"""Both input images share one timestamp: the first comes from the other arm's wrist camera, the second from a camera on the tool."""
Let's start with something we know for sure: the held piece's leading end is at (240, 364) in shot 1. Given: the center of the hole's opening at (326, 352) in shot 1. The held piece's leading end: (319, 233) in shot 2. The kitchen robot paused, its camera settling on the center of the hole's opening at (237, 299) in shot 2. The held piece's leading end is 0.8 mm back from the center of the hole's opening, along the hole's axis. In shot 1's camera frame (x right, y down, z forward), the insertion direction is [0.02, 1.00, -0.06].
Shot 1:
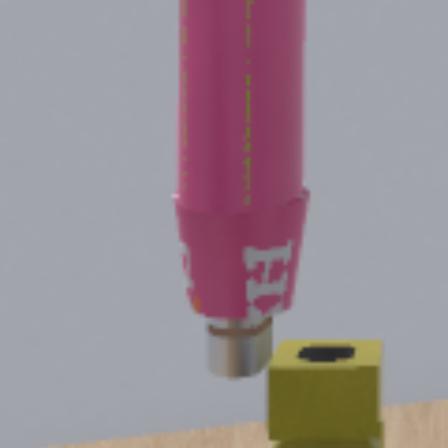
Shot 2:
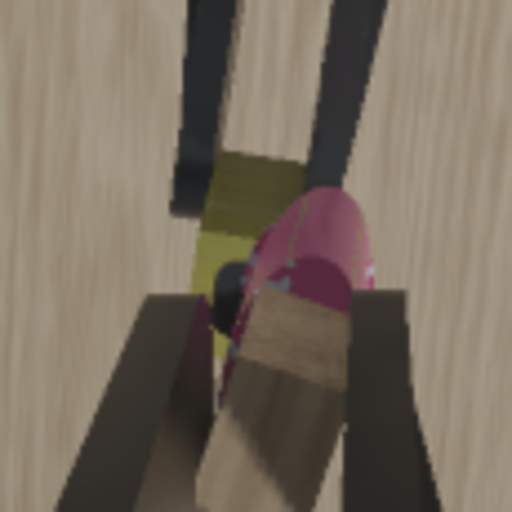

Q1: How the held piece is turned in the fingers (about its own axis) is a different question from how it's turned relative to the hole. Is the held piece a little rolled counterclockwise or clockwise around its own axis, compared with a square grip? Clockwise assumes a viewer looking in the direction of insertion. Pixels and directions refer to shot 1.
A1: clockwise
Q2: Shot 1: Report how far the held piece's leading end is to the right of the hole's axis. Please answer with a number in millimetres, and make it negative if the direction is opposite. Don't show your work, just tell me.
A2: -8.8
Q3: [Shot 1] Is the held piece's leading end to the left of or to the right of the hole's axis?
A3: left
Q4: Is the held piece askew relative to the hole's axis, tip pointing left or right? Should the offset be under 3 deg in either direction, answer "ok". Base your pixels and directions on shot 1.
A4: ok
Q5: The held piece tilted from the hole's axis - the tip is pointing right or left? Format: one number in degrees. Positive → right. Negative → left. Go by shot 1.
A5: -2
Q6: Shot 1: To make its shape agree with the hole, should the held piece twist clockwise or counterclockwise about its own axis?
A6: counterclockwise
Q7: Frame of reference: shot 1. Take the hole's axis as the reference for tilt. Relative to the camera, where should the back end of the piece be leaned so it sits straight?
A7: Away from the camera
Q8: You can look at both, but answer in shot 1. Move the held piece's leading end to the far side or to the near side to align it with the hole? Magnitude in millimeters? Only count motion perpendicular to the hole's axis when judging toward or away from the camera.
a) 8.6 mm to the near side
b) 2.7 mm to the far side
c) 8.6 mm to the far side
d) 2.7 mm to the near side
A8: c
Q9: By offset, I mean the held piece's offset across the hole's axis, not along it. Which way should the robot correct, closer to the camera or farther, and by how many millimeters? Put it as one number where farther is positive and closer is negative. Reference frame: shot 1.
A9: +8.6 mm
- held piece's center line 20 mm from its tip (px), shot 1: (242, 162)
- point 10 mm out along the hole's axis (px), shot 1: (324, 256)
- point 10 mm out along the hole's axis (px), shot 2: (229, 340)
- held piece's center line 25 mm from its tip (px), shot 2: (302, 307)
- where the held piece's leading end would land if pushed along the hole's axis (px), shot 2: (319, 231)
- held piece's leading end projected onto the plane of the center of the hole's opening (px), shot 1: (240, 372)
